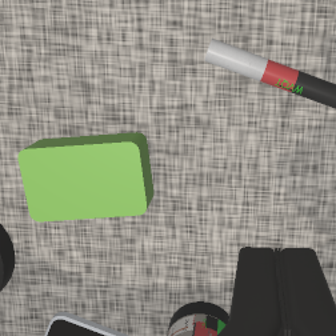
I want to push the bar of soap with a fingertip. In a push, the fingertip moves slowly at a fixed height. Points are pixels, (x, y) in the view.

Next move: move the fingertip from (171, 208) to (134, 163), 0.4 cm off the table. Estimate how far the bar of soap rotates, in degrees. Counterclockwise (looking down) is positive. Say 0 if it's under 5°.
27
